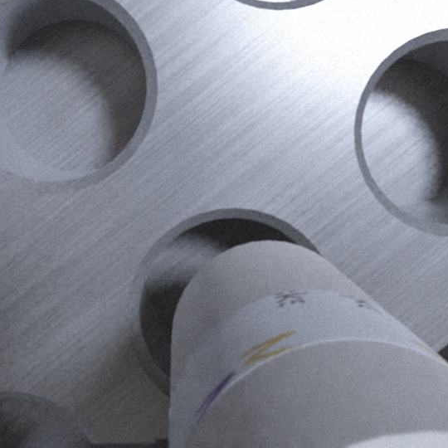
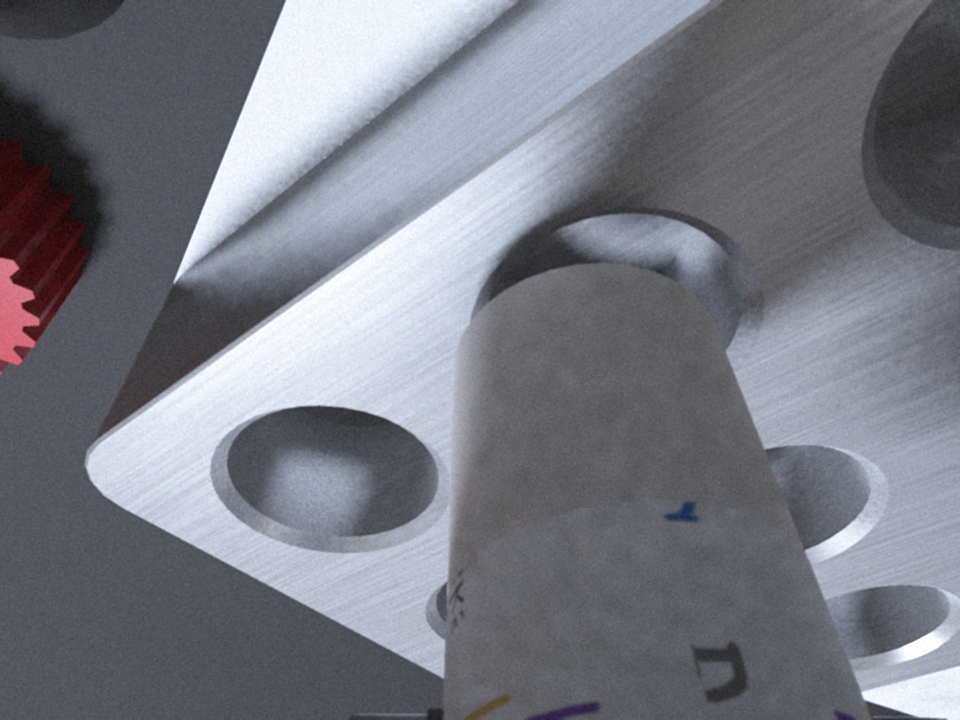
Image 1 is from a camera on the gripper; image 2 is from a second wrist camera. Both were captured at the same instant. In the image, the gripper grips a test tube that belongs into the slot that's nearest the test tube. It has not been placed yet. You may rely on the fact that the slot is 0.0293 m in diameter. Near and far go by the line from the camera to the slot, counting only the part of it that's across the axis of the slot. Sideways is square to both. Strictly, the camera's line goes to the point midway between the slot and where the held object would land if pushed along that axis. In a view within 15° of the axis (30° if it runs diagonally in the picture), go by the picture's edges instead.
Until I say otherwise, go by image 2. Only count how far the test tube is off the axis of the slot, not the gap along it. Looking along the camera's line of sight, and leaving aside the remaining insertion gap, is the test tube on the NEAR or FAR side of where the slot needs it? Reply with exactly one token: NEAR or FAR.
NEAR
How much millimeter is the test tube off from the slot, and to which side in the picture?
3.8 mm to the left
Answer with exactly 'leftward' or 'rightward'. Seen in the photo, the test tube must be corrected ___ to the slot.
rightward
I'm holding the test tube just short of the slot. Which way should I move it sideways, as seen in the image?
Right.
